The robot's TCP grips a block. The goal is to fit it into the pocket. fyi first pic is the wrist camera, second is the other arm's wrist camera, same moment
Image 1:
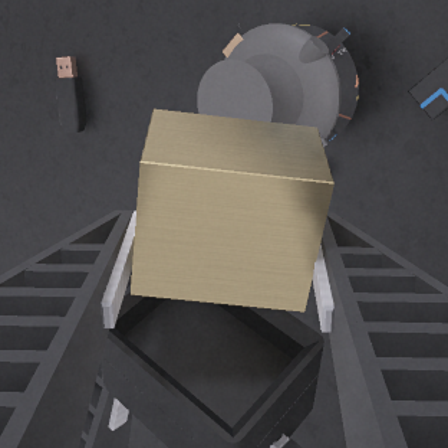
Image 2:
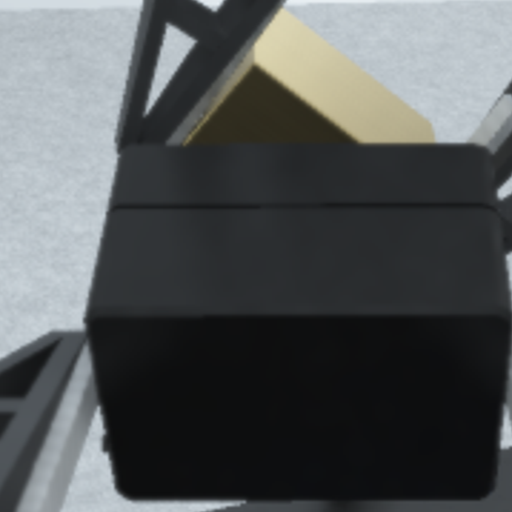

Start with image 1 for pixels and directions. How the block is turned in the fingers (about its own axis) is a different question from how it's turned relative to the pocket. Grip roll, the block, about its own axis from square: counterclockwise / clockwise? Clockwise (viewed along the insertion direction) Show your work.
Across its leading end, its midline runs from [137, 259] to [298, 276]
Square in the fingers, that would run from [137, 258] to [298, 277]
So it's rolled about 2° counterclockwise
Final answer: counterclockwise
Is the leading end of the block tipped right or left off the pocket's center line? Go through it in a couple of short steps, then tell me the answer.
Leading end at [218, 267]
20 mm back along its center line: [231, 177]
If it were straight, that would be at [218, 190]
The difference has a component of 14.1 px right
At about 5.75 px/mm, that's 14.1 / 5.75 = 2.5 mm
Its tail end leans asin(2.5 / 20) = 7° that way, so its leading end points left
Final answer: left
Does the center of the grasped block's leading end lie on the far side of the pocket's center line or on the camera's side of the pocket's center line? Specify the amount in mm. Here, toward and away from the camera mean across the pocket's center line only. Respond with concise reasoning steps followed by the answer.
Image 1: leading end at [218, 267], pocket at [206, 329]
Image 2: leading end at [302, 198], pocket at [307, 245]
Let g be the gap along the axis, d the offset away from image 1's camera, and s the offset to the right in image 1
s ≈ 2.5 mm
In image 1 it looks 11.2 mm out along the axis: 0.58 g + 0.82 d - 0.01 s = 11.2
In image 2 it looks 5.6 mm out along the axis: 0.68 g - 0.56 d - 0.47 s = 5.6
Solving: g = 13.4 mm, d = 4.2 mm
Final answer: far side, 4.2 mm
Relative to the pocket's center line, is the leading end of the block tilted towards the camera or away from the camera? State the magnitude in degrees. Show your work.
If it were straight, the block would be seen about 40° from end-on
It's seen about 52° from end-on
Its tail end leans 52 - 40 = 12° away from the camera, so its leading end points towards the camera
Final answer: towards, 12°
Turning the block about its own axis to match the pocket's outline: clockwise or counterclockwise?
clockwise
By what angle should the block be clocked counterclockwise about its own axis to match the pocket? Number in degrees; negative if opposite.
-40
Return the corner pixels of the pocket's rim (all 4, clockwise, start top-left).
[110, 318], [185, 256], [305, 341], [232, 422]
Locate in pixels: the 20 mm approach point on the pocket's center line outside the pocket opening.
[204, 262]
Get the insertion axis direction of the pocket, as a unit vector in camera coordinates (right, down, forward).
[0.00, 0.78, 0.62]
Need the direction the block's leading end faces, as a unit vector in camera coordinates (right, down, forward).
[-0.12, 0.89, 0.45]
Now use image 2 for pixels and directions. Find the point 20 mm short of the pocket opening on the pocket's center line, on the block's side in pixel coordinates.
[311, 134]
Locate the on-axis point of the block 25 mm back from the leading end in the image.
[300, 115]
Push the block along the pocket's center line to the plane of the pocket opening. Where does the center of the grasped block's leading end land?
[299, 276]
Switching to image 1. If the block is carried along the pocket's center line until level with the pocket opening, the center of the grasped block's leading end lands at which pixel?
[218, 312]
